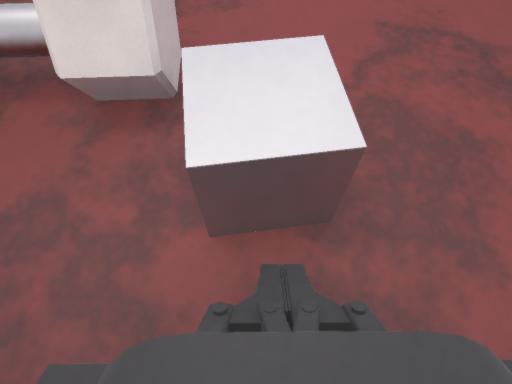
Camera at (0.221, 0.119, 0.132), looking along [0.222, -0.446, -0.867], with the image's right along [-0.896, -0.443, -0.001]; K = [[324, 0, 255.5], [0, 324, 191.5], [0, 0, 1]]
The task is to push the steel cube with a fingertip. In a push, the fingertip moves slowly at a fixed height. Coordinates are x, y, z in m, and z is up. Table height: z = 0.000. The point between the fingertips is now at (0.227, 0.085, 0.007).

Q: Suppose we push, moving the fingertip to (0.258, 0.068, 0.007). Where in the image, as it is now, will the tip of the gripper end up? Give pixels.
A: (231, 211)

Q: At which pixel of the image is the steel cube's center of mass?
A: (262, 142)

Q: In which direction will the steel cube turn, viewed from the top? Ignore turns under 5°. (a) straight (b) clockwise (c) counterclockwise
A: b

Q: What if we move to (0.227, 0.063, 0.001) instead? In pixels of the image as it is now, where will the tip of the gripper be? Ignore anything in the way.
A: (301, 236)

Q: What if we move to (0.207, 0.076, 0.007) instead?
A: (339, 281)
